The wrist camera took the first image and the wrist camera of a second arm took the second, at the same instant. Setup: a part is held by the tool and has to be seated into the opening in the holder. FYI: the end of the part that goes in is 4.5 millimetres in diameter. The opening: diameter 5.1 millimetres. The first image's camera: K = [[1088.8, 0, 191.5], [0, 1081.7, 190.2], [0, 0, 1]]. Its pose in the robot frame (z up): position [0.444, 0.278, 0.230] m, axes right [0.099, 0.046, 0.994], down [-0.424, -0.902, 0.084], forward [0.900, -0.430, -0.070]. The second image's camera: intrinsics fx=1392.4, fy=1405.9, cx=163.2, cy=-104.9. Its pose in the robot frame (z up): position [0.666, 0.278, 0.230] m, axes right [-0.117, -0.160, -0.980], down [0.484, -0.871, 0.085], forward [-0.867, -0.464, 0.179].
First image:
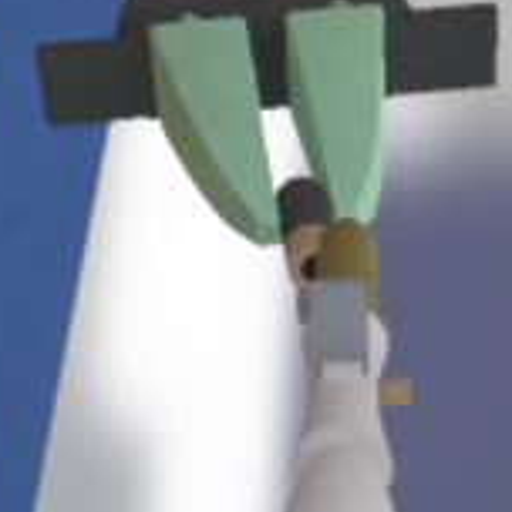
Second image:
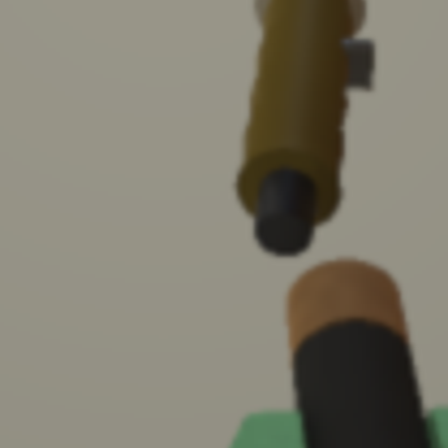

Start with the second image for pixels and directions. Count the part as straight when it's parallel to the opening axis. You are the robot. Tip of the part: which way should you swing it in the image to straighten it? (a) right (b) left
a

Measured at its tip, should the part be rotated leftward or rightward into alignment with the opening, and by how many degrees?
Rightward, 9°

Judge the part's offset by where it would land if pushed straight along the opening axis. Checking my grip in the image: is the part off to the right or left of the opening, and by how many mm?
Left, 3.8 mm

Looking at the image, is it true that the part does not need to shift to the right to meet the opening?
No

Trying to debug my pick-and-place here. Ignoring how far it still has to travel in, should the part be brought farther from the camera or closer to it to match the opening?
Farther

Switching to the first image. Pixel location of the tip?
[347, 230]

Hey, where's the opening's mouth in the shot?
[317, 268]

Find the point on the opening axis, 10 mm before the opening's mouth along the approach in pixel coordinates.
[325, 303]

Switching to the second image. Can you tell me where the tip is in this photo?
[283, 235]

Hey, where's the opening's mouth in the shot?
[342, 303]

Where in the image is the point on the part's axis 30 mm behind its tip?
[309, 9]

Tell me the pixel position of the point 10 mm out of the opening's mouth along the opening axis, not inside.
[329, 214]

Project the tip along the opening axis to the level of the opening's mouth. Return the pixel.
[283, 240]

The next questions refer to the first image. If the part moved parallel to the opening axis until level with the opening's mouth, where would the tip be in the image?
[346, 228]

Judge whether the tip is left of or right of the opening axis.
Right

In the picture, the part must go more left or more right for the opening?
More left
